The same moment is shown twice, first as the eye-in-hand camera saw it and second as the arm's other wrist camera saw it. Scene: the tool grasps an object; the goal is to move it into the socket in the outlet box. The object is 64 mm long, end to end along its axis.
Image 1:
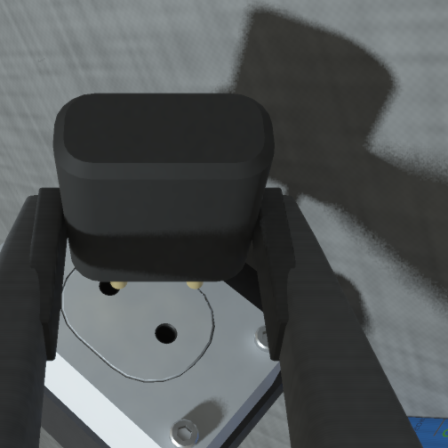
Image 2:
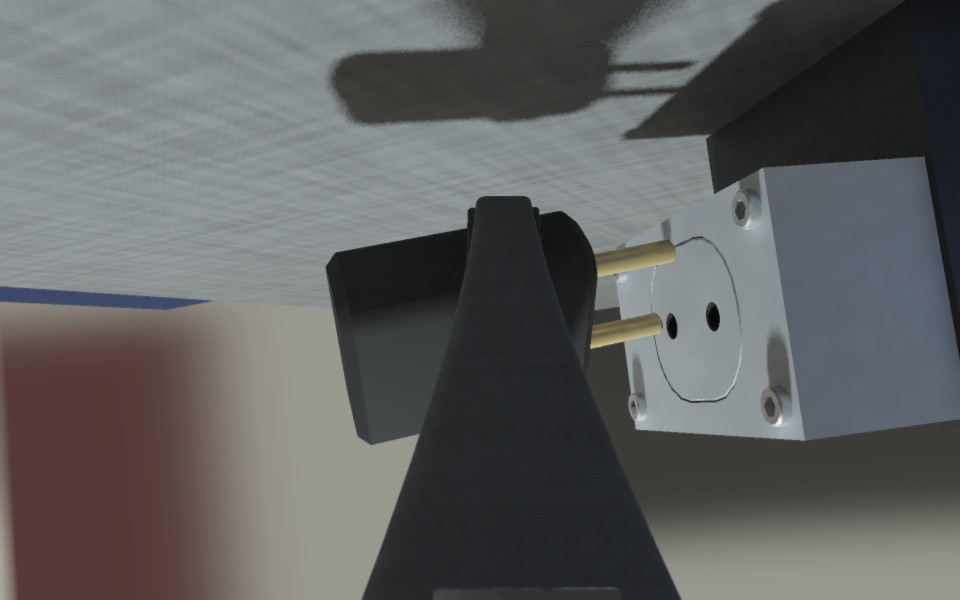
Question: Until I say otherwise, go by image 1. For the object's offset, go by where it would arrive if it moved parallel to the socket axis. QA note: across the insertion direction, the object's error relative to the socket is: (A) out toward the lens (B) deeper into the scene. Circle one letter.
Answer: B
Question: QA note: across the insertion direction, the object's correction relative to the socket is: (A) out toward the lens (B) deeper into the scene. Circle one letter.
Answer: A
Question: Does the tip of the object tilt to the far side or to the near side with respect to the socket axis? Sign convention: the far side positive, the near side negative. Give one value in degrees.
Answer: 5
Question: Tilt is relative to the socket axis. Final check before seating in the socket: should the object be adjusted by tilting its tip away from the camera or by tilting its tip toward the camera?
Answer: It should be adjusted by tilting its tip 5° toward the camera.
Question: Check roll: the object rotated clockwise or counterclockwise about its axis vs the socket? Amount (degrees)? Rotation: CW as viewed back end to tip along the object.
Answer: counterclockwise, 42°
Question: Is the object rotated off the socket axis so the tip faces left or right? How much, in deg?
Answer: right, 4°
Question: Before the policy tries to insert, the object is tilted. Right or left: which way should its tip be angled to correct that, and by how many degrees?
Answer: Left, 4 degrees
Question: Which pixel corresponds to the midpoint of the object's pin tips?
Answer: (156, 281)
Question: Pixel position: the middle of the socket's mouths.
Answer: (137, 309)
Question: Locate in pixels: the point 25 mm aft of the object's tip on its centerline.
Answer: (159, 233)
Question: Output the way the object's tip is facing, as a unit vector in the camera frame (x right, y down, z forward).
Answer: [0.00, 0.53, 0.85]
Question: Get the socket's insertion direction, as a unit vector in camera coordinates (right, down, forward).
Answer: [-0.08, 0.58, 0.81]
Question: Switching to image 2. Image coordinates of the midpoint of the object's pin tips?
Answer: (665, 287)
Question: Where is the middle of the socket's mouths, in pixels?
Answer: (691, 321)
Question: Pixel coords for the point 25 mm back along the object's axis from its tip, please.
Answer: (545, 312)
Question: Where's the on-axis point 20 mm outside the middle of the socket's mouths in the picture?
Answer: (594, 332)
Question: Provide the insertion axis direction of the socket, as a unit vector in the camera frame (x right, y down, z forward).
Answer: [0.98, -0.09, 0.20]
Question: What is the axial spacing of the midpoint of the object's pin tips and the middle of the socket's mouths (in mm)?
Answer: 4 mm
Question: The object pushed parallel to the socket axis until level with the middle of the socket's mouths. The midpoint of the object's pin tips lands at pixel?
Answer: (685, 285)
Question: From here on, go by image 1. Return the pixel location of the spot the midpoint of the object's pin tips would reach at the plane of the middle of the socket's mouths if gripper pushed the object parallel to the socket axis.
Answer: (155, 290)
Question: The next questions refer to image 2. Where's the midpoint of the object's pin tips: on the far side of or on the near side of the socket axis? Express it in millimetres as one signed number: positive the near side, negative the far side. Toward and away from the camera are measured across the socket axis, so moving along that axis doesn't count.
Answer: -1
